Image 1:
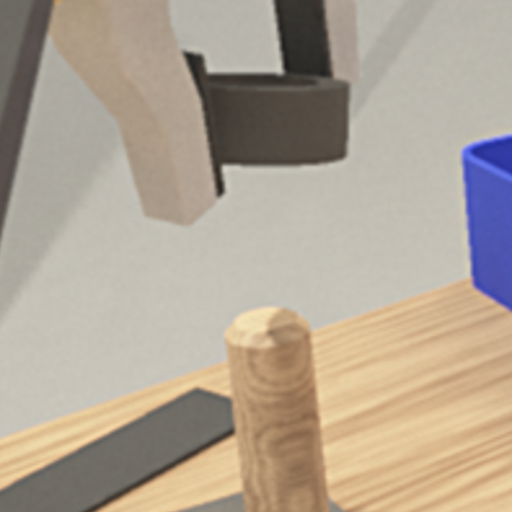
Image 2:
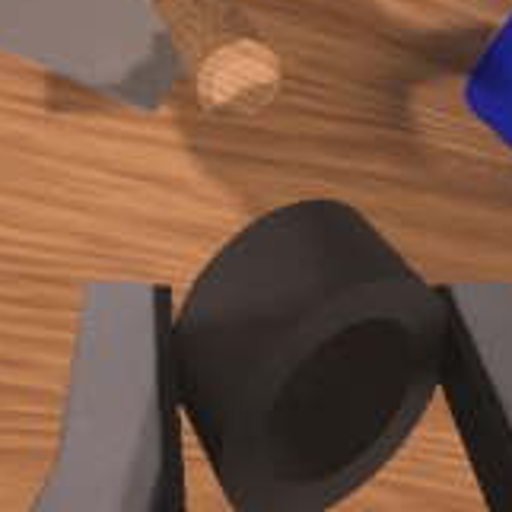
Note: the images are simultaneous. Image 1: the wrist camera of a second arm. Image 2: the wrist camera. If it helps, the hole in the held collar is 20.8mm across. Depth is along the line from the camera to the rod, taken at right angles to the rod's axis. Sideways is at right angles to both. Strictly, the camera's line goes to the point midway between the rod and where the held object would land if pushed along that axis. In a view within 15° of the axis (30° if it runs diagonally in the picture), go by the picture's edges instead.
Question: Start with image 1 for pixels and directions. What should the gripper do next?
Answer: Swing the held collar's tail end 8 deg left and 9 deg closer to the camera, pivoting on its leading end. Shift the held collar 10.6 mm farther from the camera. Then push it straight on.

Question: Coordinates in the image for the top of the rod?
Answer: (266, 319)

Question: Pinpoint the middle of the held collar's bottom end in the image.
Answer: (254, 153)

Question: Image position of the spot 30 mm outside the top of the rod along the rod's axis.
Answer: (248, 154)

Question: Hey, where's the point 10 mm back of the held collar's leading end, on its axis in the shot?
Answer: (256, 93)

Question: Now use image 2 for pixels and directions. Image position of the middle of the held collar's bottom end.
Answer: (277, 308)

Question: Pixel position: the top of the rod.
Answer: (243, 87)

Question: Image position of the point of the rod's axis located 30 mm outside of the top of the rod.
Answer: (326, 227)

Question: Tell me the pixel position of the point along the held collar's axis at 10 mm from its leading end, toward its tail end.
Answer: (330, 384)

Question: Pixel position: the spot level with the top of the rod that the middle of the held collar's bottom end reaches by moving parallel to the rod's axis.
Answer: (198, 131)

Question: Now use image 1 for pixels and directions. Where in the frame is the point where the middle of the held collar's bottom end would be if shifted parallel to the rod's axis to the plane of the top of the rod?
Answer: (275, 342)
